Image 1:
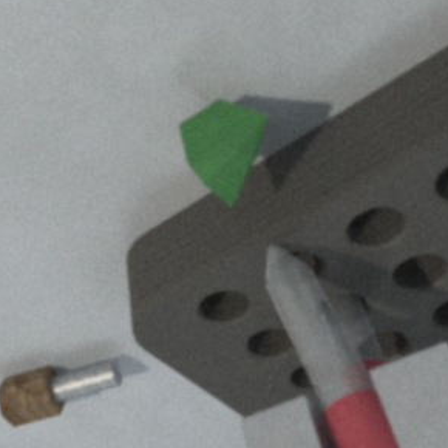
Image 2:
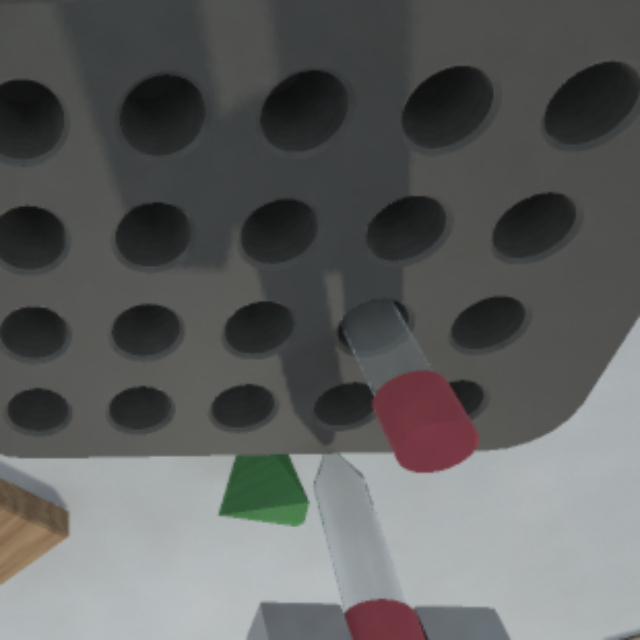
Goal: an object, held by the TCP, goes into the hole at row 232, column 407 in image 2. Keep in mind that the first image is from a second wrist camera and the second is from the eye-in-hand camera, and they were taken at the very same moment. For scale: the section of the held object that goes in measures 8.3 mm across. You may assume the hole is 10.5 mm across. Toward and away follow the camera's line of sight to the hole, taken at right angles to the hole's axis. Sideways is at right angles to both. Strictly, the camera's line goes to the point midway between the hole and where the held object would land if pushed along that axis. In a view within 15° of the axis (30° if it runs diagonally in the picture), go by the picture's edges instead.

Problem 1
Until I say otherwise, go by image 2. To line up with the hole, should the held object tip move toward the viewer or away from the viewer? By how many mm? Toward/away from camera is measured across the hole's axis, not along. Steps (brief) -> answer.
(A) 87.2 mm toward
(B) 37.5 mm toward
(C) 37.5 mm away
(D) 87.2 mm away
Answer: Image 2: tip at [330, 453], hole at [407, 232]
Image 1: tip at [273, 248], hole at [383, 347]
Let g be the gap along the axis, d the offset away from image 2's camera, and s the offset to the right in image 2
s ≈ -23.8 mm
In image 2 it looks 26.1 mm out along the axis: 0.65 g + 0.75 d + 0.12 s = 26.1
In image 1 it looks -21.5 mm out along the axis: 0.85 g - 0.36 d + 0.38 s = -21.5
Solving: g = 1.2 mm, d = 37.5 mm
=> B
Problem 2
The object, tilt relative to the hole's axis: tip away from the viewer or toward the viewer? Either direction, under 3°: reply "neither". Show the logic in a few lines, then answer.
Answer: Tip at [330, 453]
30 mm back along its center line: [373, 603]
If it were straight, that would be at [391, 615]
The difference has a component of 14.7 px toward the viewer
At about 3.66 px/mm, that's 14.7 / 3.66 = 4.0 mm
Its back end leans asin(4.0 / 30) = 8° that way, so its tip points away from the viewer
=> Away
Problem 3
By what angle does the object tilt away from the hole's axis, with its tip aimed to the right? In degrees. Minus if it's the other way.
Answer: 2
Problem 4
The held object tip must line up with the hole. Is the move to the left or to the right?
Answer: Right
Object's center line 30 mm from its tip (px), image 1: [346, 392]
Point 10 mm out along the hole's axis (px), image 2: [437, 275]
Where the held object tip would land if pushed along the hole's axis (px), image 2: [328, 447]
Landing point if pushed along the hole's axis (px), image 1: [271, 243]
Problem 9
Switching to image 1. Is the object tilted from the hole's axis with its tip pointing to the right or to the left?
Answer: Left
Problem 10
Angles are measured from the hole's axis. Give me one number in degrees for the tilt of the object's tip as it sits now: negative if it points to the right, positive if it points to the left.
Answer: +7°
